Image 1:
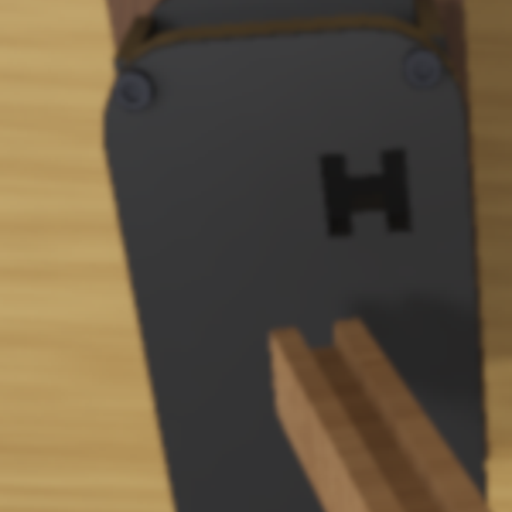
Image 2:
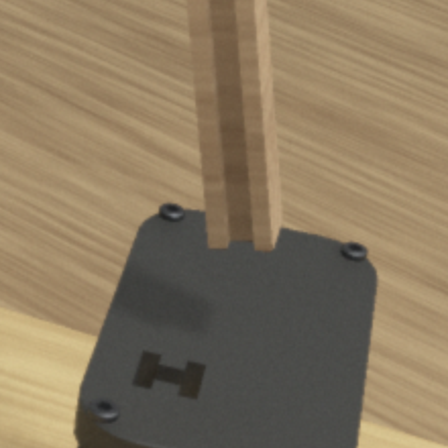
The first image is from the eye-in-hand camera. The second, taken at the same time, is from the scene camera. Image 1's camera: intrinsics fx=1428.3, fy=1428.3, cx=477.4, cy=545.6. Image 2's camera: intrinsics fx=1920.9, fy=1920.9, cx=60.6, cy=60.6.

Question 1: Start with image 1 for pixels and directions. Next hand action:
Swing the gripped object's rear end 14 deg left, pivoting on its tip. Turn it 3 deg counterclockwise, as seen from its rear end. Move the gripped object 0.69 cm right and 1.52 cm toward the camera. Then guide it straight in.
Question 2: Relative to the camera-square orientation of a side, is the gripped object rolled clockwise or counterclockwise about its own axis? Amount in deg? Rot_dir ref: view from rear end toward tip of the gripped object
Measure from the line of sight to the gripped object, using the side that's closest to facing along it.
24 deg clockwise
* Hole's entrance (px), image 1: (366, 193)
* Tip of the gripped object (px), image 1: (317, 364)
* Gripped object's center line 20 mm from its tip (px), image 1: (355, 430)
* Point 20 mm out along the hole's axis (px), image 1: (369, 245)
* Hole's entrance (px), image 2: (169, 374)
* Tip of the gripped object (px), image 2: (246, 236)
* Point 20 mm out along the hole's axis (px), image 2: (186, 278)
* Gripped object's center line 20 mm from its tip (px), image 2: (237, 134)
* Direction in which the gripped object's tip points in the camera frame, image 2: [0.11, 0.92, 0.37]
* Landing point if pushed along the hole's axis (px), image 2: (225, 342)
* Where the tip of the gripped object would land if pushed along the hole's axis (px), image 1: (318, 298)
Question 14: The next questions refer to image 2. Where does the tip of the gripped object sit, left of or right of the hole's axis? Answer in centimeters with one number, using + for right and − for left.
0.89
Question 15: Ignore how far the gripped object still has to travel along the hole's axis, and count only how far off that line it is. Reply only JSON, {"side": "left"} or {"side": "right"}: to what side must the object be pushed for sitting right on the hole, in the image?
{"side": "left"}
